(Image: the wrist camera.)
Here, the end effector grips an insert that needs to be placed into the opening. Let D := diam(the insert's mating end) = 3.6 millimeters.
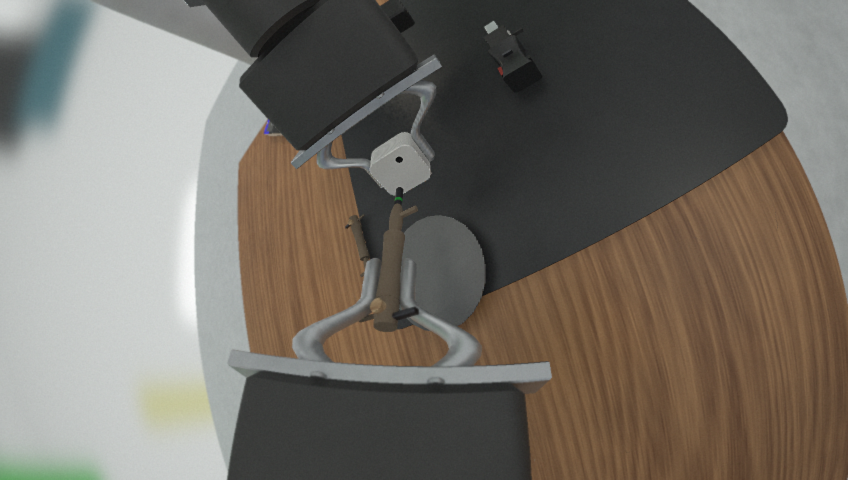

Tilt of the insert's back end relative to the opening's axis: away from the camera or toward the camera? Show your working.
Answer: If it were straight, the insert would be seen about 37° from end-on
It's seen about 40° from end-on
Its back end leans 40 - 37 = 3° away from the camera, so its tip points toward the camera
=> Away
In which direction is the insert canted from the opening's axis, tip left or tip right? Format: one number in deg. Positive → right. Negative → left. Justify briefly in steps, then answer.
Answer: Tip at x=399, y=189
50 mm back along its center line: x=390, y=275
If it were straight, that would be at x=401, y=271
The difference has a component of 11.4 px left
At about 2.69 px/mm, that's 11.4 / 2.69 = 4.2 mm
Its back end leans asin(4.2 / 50) = 5° that way, so its tip points right
=> 5
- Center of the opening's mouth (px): x=399, y=159
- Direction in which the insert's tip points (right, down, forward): [0.02, -0.75, 0.67]
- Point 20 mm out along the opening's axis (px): x=399, y=180
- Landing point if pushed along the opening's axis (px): x=399, y=159
